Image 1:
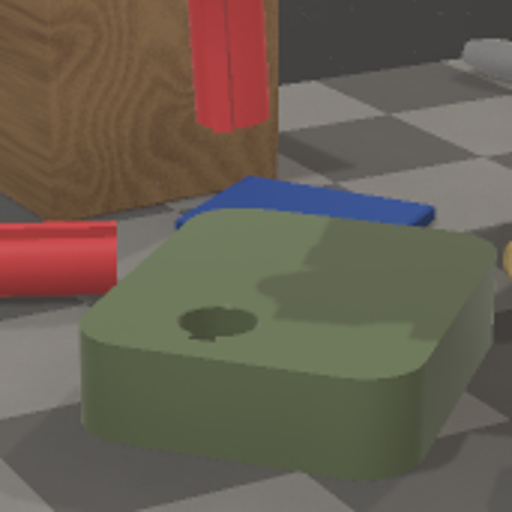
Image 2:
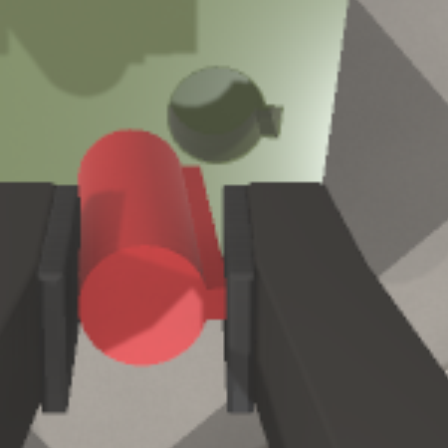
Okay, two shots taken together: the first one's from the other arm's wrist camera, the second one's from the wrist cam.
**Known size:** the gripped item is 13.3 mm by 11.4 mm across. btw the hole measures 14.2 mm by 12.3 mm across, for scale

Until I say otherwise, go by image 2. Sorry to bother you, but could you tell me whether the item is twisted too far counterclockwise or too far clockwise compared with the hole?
Counterclockwise

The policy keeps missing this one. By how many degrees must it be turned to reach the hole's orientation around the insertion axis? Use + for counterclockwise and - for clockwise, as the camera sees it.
-7°

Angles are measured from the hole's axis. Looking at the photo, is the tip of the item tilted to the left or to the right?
To the left.

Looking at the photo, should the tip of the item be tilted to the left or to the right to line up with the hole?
To the right.

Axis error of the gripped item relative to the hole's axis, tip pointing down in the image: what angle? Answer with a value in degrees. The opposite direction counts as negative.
-3

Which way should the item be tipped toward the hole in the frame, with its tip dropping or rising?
dropping
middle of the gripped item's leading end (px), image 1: (233, 116)
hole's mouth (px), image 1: (218, 320)
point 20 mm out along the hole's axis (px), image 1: (218, 198)
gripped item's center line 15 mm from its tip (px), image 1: (227, 23)
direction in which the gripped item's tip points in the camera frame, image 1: [0.07, 0.93, 0.36]
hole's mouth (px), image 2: (217, 115)
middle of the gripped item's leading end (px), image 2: (130, 179)
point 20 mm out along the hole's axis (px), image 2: (222, 155)
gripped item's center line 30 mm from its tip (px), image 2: (141, 284)
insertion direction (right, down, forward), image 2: [-0.01, -0.25, 0.97]
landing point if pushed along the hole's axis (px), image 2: (135, 116)
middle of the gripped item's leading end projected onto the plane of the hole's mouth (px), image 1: (232, 296)
